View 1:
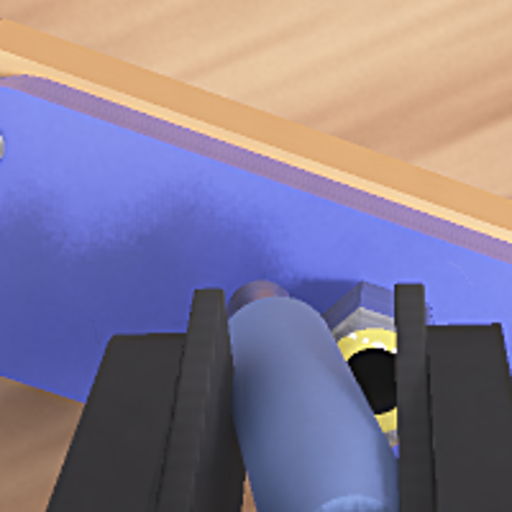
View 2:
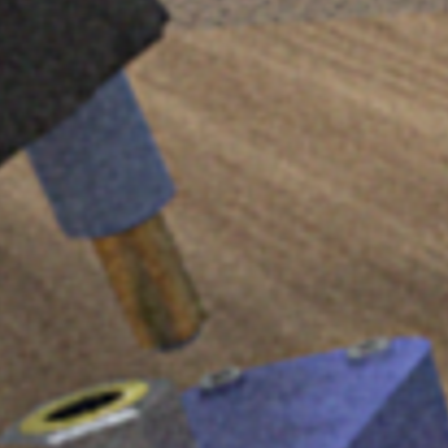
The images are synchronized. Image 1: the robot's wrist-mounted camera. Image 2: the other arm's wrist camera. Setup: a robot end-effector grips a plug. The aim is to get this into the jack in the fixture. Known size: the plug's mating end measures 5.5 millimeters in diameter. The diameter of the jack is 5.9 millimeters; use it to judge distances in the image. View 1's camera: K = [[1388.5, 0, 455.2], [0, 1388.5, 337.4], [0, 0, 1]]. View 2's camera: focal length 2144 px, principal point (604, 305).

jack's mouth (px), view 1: (374, 381)
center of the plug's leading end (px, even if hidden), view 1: (259, 309)
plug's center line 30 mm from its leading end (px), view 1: (312, 446)
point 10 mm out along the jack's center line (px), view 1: (372, 417)
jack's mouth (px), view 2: (84, 407)
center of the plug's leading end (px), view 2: (177, 338)
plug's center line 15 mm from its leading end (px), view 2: (97, 160)
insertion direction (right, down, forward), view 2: [0.26, 0.93, 0.25]
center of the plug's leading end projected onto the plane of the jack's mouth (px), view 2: (180, 349)
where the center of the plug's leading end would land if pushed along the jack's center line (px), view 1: (260, 307)

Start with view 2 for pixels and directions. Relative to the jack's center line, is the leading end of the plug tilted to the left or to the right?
right

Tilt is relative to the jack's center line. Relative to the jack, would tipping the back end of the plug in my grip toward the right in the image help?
Yes

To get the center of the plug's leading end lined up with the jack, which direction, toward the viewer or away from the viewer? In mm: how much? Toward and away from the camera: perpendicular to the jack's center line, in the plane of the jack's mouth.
toward, 8 mm

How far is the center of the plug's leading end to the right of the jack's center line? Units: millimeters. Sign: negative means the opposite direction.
8

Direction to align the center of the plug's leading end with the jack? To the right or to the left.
left

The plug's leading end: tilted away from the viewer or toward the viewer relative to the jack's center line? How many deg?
away, 11 degrees

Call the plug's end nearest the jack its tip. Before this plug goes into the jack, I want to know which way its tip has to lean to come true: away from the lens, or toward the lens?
Toward the lens

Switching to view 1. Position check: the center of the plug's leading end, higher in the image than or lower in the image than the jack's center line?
higher

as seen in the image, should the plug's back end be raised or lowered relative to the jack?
it should be raised.

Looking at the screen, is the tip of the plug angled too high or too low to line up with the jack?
Too high

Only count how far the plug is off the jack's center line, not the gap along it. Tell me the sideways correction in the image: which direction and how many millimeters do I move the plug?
Right, 9 mm

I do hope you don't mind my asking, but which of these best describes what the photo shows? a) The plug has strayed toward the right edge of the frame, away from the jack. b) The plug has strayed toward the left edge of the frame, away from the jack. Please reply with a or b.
b
